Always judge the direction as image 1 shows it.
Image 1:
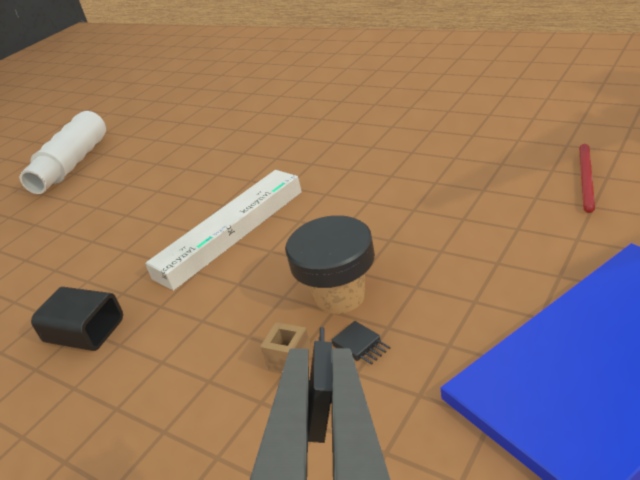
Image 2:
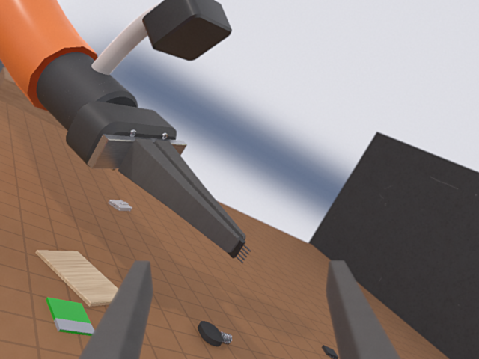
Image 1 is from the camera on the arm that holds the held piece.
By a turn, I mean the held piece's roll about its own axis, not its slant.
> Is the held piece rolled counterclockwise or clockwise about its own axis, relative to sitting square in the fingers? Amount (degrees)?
6° clockwise
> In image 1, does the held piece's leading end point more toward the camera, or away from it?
Away
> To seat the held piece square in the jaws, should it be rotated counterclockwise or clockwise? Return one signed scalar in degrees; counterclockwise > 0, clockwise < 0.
6
